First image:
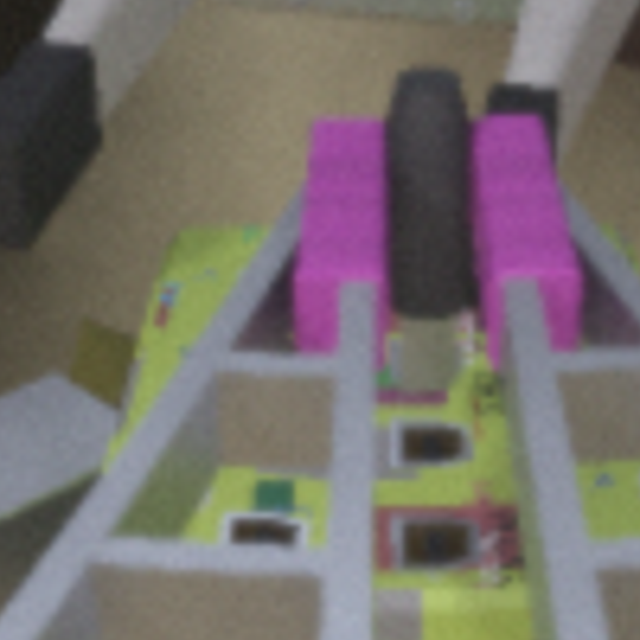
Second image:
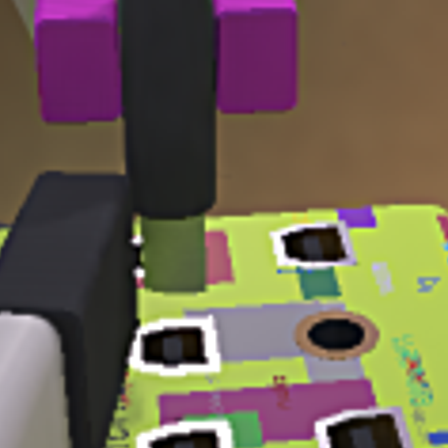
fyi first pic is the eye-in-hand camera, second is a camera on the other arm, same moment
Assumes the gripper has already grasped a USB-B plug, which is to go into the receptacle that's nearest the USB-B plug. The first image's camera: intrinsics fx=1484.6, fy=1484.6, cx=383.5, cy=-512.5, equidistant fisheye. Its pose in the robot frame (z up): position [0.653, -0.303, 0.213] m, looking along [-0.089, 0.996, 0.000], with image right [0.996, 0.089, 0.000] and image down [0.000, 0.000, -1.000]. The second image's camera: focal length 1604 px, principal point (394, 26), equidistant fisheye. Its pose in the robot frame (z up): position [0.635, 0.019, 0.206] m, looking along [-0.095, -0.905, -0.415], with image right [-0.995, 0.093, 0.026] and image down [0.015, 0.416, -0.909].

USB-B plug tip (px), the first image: (428, 377)
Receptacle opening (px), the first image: (431, 443)
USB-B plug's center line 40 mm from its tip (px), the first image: (427, 94)
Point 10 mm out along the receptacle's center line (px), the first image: (432, 384)
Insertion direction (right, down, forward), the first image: [0.00, 1.00, 0.00]
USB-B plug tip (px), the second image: (173, 275)
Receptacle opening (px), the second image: (173, 346)
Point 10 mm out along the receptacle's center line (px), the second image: (169, 278)
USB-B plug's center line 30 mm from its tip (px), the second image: (166, 52)
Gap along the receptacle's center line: 11 mm
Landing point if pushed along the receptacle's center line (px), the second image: (177, 348)
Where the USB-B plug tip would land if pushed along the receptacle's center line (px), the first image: (427, 442)

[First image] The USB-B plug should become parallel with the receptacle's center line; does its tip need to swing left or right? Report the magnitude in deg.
Left, 1°

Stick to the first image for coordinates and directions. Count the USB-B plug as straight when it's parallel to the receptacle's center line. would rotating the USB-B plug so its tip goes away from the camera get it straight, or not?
yes

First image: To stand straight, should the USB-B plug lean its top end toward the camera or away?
toward

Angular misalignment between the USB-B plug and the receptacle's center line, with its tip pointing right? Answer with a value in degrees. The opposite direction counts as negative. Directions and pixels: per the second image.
-1
